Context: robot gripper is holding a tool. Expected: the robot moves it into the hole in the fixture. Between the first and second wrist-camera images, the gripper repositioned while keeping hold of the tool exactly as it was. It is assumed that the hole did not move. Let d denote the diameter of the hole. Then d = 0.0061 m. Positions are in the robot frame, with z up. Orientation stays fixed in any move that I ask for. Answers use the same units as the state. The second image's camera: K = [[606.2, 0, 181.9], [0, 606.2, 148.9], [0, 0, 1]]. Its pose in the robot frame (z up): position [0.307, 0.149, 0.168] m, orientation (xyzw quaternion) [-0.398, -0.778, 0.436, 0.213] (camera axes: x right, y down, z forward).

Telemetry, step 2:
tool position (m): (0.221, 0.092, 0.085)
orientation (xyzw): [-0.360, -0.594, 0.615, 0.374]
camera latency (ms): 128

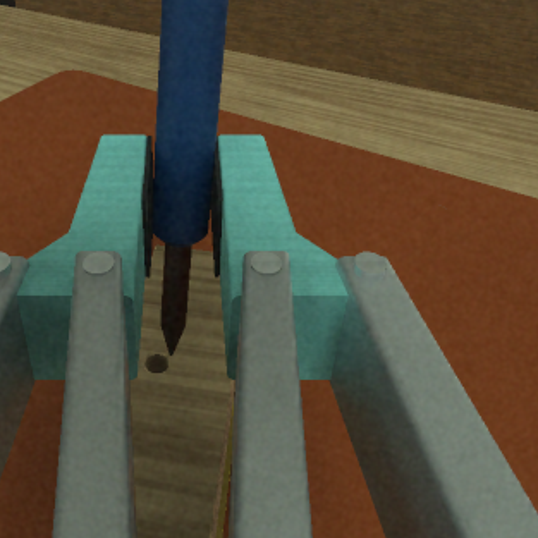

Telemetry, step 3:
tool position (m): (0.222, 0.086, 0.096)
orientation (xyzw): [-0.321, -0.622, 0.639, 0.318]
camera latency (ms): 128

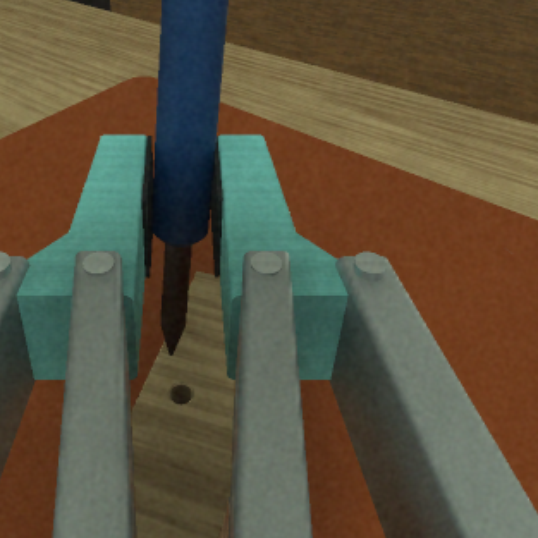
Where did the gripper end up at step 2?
(0.221, 0.092, 0.085)
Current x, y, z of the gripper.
(0.222, 0.086, 0.096)
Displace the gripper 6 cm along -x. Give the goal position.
(0.162, 0.086, 0.096)
